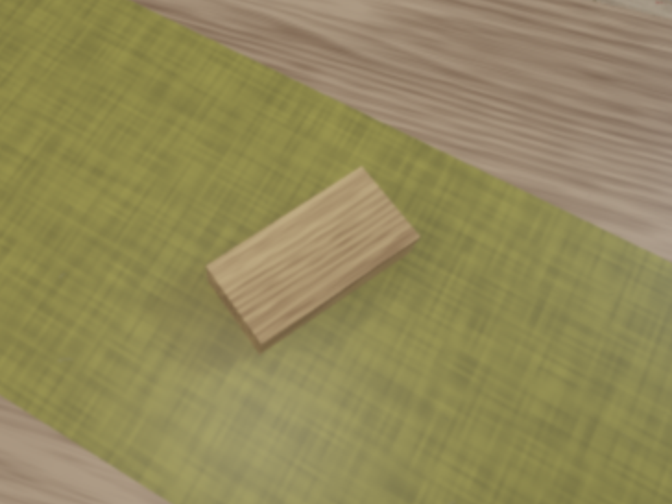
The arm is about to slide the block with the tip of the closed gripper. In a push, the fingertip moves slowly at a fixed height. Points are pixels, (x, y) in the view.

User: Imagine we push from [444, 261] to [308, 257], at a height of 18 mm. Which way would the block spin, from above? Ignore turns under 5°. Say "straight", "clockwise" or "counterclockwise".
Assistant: counterclockwise
